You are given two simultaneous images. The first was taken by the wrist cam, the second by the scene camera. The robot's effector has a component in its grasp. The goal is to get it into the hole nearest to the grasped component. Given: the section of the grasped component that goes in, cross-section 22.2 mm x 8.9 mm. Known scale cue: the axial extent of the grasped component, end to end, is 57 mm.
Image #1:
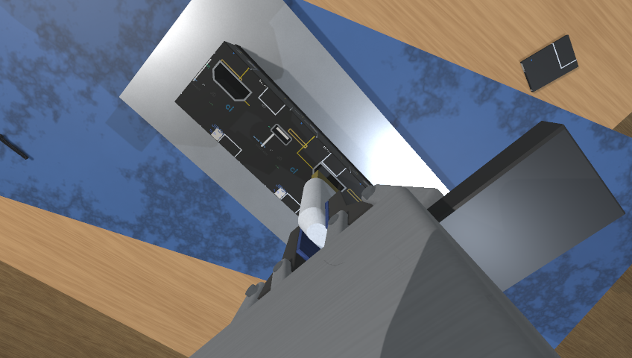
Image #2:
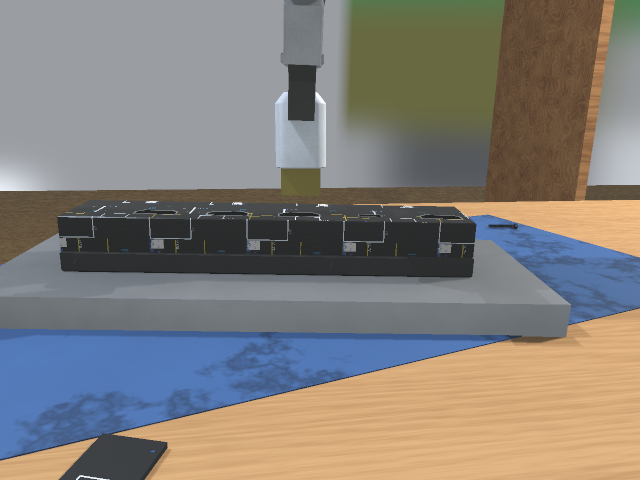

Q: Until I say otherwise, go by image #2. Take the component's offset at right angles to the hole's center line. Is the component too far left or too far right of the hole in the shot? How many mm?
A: Right, 0.9 mm

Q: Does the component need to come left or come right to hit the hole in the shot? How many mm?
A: Left, 0.9 mm
